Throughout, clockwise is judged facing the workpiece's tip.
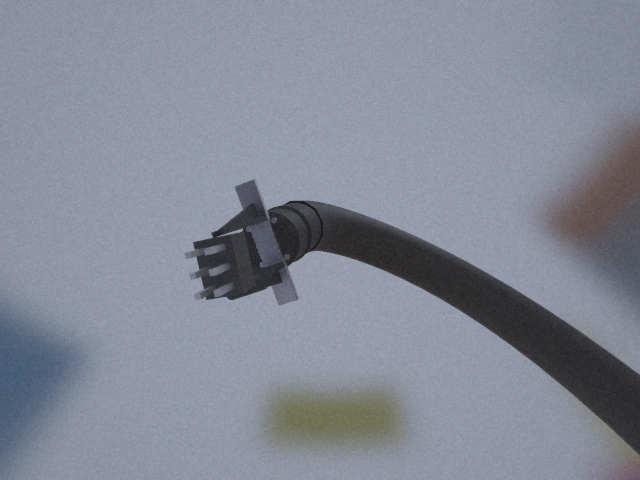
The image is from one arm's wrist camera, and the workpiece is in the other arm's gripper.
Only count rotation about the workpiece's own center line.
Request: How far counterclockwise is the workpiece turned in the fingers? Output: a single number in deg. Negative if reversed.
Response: -7.4
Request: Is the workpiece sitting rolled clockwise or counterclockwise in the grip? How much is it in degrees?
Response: 7.4° clockwise
